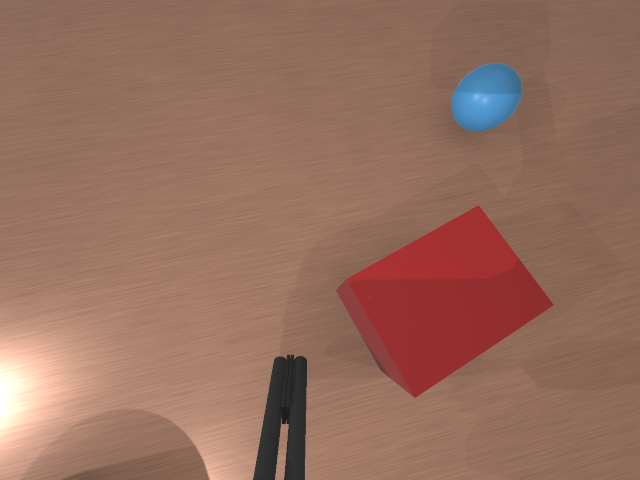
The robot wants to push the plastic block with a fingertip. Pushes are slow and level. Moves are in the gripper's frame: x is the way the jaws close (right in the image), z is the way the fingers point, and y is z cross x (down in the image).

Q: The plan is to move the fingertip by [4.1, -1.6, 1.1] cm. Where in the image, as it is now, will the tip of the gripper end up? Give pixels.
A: [377, 316]

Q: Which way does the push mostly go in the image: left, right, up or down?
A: right

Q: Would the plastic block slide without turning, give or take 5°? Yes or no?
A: Yes

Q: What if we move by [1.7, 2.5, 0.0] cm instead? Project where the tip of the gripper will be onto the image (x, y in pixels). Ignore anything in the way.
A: [326, 401]

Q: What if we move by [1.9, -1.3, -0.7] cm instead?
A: [333, 349]
